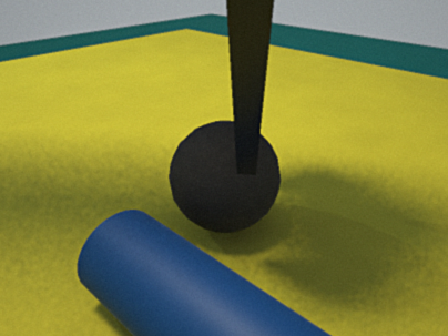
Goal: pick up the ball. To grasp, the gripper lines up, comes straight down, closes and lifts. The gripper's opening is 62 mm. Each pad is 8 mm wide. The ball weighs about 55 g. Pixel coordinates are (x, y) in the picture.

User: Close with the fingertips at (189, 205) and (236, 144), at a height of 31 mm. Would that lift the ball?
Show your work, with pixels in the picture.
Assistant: Way in: clear.
The fingers overlap it by 26 mm from their tips.
Width at the pads: 54 mm
Once gripped, the pads press on it about 10° from head-on.
Weight: about 55 g
Center of mass: (225, 176), 4 mm horizontally from the middle of where it's gripped
The pads can hold that.
Answer: Yes
